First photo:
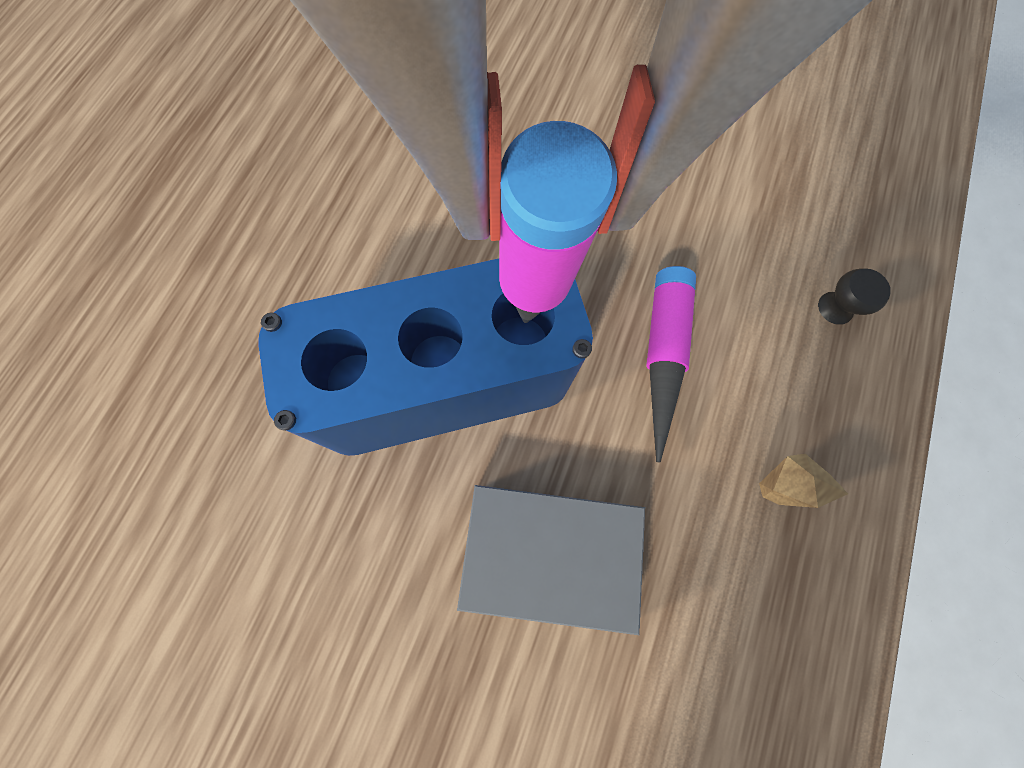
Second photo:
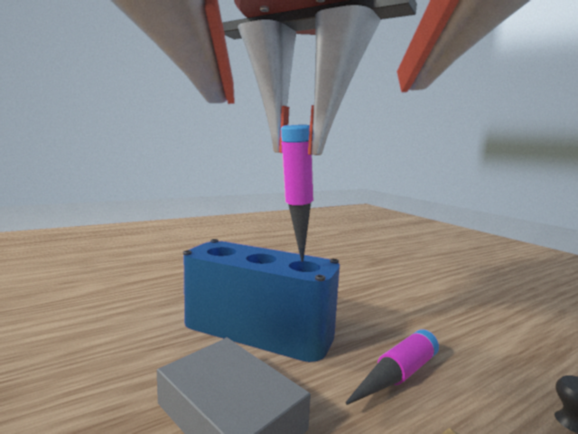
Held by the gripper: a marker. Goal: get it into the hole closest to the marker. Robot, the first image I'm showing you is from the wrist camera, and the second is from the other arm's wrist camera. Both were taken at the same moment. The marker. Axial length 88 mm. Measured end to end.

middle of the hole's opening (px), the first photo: [523, 315]
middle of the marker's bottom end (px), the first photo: [525, 320]
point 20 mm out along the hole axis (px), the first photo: [526, 288]
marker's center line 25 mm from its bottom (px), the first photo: [530, 297]
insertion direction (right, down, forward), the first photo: [-0.02, 0.27, 0.96]
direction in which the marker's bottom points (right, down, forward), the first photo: [-0.01, 0.11, 0.99]
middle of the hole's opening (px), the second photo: [304, 266]
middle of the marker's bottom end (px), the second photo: [302, 261]
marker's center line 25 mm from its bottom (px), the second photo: [300, 226]
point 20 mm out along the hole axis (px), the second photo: [306, 237]
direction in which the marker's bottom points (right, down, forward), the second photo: [0.06, 0.95, 0.32]
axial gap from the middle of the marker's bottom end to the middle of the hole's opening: 5 mm
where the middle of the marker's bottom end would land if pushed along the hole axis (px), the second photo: [302, 268]
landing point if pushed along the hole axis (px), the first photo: [524, 326]
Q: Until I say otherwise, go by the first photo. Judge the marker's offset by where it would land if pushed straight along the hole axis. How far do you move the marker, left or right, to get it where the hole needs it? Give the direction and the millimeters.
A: 1 mm left
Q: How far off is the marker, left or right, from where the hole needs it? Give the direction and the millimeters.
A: 1 mm right
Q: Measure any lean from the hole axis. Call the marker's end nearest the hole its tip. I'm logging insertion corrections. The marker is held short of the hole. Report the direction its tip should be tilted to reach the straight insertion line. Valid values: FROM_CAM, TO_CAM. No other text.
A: TO_CAM
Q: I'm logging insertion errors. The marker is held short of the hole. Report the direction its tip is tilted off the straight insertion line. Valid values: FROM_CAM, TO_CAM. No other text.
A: FROM_CAM
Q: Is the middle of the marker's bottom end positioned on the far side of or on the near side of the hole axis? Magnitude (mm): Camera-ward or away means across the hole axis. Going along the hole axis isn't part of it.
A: 4 mm to the near side
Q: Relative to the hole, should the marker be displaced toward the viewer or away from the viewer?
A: Away from the viewer
